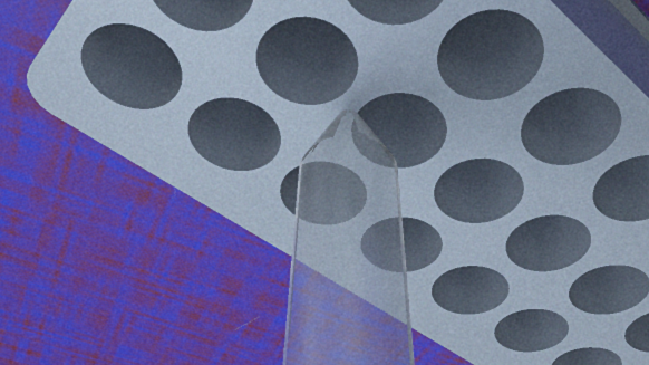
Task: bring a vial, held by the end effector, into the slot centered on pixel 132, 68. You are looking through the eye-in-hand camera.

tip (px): (348, 118)
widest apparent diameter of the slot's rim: 107 px
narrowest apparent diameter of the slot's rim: 79 px
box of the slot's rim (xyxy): [81, 23, 182, 109]
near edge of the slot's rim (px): (138, 26)
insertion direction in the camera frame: [0.05, -0.65, 0.76]
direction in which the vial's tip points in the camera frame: [0.00, -0.66, 0.75]
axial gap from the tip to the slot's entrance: 3.3 mm
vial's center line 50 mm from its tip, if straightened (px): (334, 288)
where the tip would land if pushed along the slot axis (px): (349, 110)
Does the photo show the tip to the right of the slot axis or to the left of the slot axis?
right
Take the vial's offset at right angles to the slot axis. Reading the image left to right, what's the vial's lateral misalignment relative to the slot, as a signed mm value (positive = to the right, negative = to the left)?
+50.7 mm
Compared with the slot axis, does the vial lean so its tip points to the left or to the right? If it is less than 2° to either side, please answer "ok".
left
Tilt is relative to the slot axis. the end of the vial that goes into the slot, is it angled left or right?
left
